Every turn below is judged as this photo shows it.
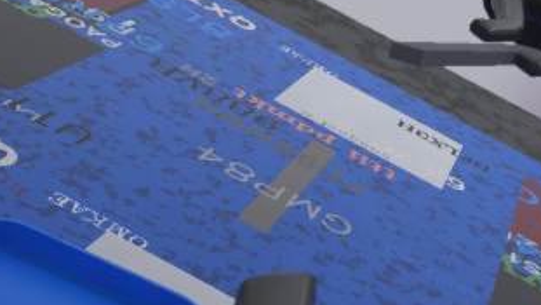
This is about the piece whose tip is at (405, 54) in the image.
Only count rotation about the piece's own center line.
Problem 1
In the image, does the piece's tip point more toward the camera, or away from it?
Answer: Toward

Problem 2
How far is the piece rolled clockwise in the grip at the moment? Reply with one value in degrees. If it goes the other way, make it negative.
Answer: -20

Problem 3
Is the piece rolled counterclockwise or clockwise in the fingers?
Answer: Counterclockwise
